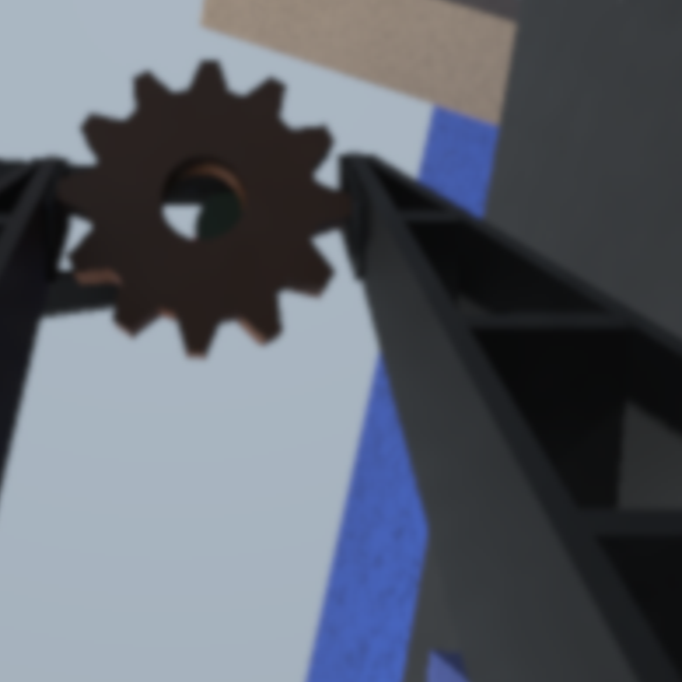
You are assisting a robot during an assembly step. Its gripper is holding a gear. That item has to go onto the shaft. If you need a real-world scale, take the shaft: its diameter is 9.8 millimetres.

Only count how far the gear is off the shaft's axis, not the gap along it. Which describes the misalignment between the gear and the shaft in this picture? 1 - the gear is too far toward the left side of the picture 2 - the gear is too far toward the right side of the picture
1

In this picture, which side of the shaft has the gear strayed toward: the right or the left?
It has strayed toward the left.

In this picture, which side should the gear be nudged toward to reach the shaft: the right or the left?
It should be nudged toward the right.

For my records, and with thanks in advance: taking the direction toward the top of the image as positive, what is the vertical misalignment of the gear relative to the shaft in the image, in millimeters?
+2.0 mm

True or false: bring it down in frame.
True

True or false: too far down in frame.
False

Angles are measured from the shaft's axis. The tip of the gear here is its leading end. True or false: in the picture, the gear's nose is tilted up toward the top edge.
False

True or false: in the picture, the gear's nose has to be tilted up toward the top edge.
True
